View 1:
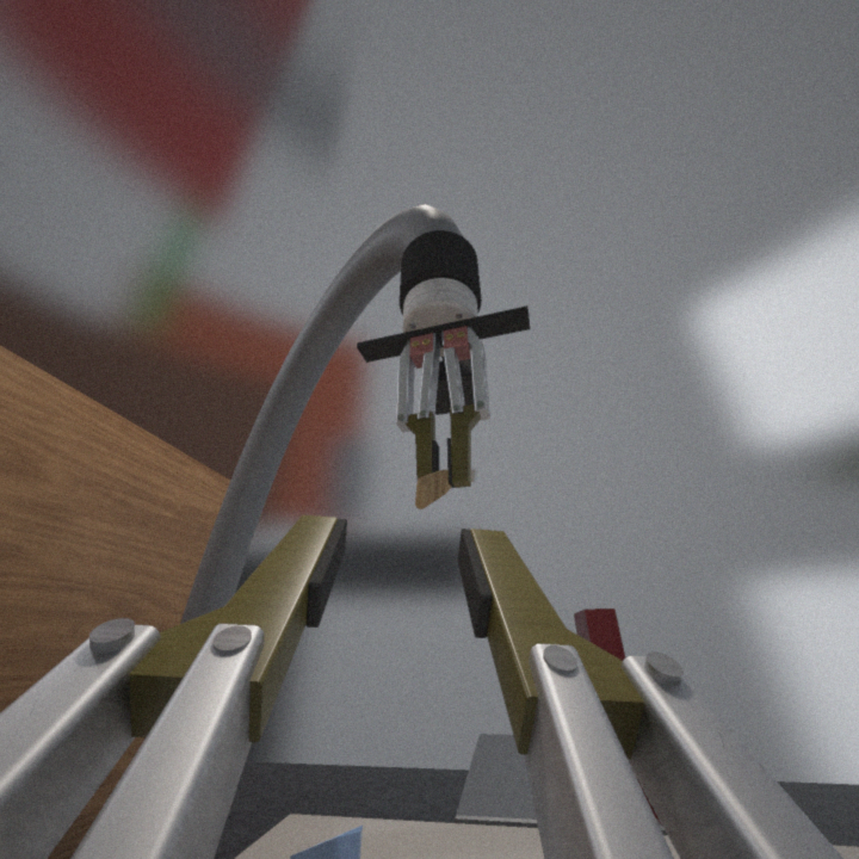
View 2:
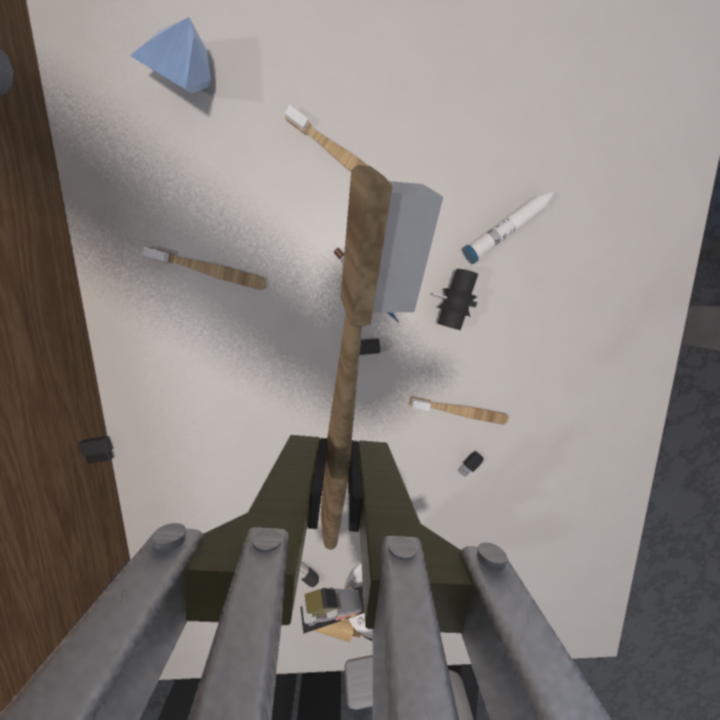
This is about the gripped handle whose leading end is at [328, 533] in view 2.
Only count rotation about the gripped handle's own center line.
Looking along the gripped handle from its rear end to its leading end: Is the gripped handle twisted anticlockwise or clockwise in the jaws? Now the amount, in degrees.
Anticlockwise, 13 deg

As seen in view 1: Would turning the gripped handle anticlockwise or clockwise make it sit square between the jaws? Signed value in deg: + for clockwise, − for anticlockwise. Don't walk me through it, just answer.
-13

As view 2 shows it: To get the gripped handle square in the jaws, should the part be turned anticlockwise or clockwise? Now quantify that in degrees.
Clockwise, 13 deg

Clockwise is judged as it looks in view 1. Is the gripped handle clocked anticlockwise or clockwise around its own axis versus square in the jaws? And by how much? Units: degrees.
Clockwise, 13 deg
